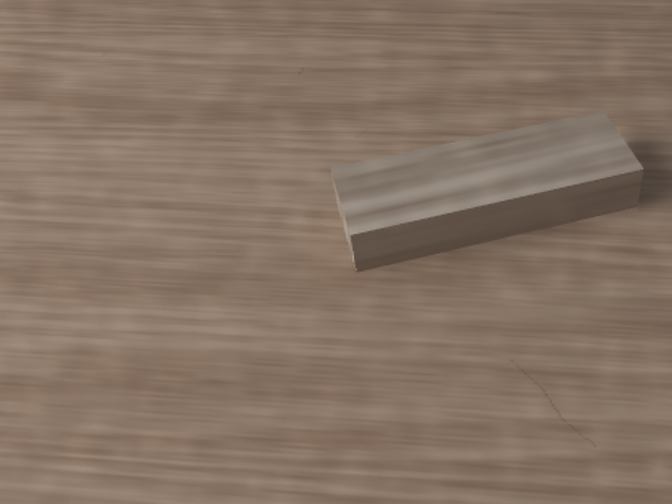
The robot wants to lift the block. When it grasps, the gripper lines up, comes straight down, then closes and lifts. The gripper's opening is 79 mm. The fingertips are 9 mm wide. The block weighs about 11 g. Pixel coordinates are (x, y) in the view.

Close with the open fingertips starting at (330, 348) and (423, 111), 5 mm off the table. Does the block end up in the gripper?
Yes.
